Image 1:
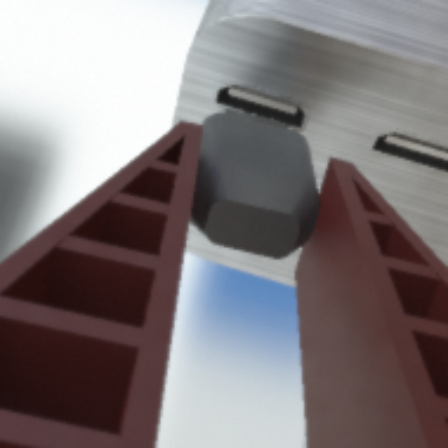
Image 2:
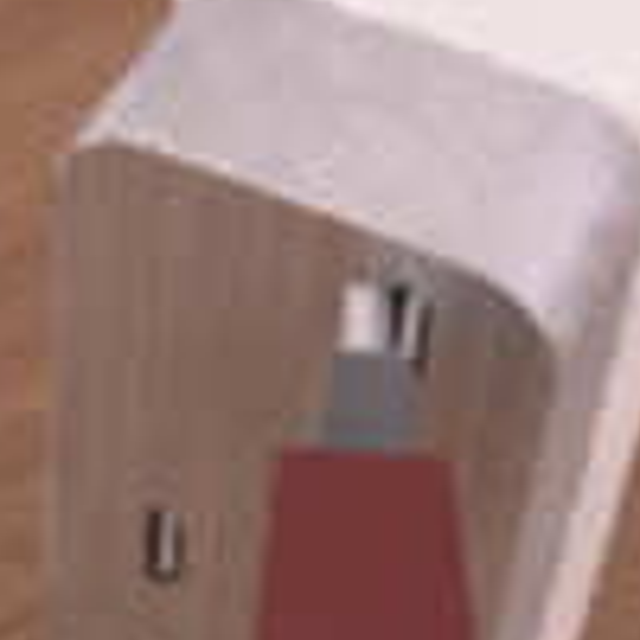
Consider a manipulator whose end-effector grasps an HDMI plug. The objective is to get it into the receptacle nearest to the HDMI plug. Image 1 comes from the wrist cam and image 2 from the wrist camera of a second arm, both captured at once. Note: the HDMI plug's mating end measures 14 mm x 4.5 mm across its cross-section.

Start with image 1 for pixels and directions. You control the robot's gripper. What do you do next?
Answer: Tilt the HDMI plug's back end 6° left and 24° away from the camera, pivoting on its tip. Move the HDMI plug 4 mm towards the camera. Then push it straight in.
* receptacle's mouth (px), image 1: [261, 104]
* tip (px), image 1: [251, 127]
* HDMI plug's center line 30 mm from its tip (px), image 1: [252, 214]
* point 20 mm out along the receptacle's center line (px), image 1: [235, 197]
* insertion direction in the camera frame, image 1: [0.19, -0.58, 0.80]
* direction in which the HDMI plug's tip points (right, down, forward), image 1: [0.00, -0.24, 0.97]
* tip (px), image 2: [365, 327]
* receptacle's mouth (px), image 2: [406, 336]
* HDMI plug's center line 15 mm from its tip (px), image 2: [364, 442]
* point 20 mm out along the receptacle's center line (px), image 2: [329, 462]
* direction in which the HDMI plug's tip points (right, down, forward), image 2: [0.08, -0.88, 0.47]
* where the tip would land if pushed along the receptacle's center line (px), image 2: [370, 319]
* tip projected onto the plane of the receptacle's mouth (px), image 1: [253, 122]
